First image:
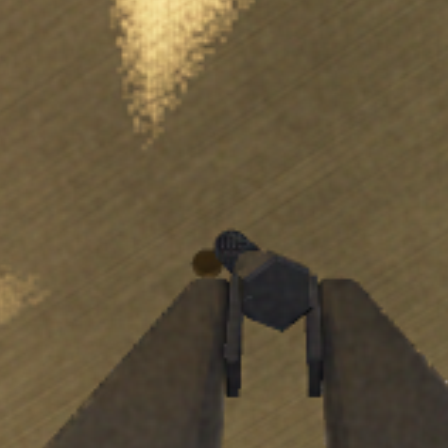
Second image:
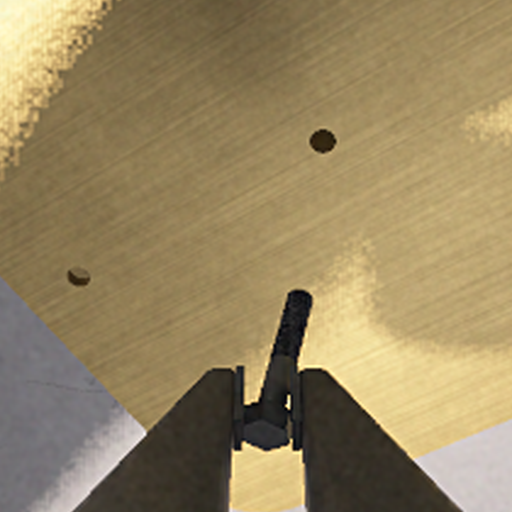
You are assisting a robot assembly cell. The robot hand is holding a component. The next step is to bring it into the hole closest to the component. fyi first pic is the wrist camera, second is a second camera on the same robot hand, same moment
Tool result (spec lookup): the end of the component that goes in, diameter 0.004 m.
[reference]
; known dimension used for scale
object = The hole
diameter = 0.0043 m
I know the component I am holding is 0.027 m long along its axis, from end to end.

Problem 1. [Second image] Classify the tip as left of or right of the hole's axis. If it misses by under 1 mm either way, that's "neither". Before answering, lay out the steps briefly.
Tip at (300, 298), hole at (322, 141)
Gap along the axis ≈ 29.1 mm
Pushed straight in, it lands at (306, 199)
Its miss has a component of 13.9 px left
Scale that way ≈ 5.99 px/mm
Offset = 13.9 / 5.99 = 2.3 mm
So: Left
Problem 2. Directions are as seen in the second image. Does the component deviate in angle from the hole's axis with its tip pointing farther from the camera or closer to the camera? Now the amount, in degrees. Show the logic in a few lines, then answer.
If it were straight, the component would be seen about 35° from end-on
It's seen about 43° from end-on
Its tail end leans 43 - 35 = 8° farther from the camera, so its tip points closer to the camera
So: 8° closer
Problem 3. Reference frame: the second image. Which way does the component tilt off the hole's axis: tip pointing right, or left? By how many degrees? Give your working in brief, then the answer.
Tip at (300, 298)
20 mm back along its center line: (273, 397)
If it were straight, that would be at (295, 386)
The difference has a component of 21.1 px left
At about 7.58 px/mm, that's 21.1 / 7.58 = 2.8 mm
Its tail end leans asin(2.8 / 20) = 8° that way, so its tip points right
So: 8° right
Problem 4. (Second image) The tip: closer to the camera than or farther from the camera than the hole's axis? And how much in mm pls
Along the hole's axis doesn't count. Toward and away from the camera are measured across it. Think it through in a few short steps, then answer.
The second image: tip at (300, 298), hole at (322, 141)
The first image: tip at (230, 246), hole at (207, 264)
Let g be the gap along the axis, d the offset away from the second image's camera, and s the offset to the right in the second image
s ≈ -2.3 mm
In the second image it looks 22.9 mm out along the axis: 0.45 g + 0.89 d + 0.01 s = 22.9
In the first image it looks -1.9 mm out along the axis: 0.3 g - 0.95 d - 0.02 s = -1.9
Solving: g = 28.9 mm, d = 11.2 mm
So: 11.2 mm farther
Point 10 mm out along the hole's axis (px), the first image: (208, 286)
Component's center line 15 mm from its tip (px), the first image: (255, 271)
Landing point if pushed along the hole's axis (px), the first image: (224, 185)
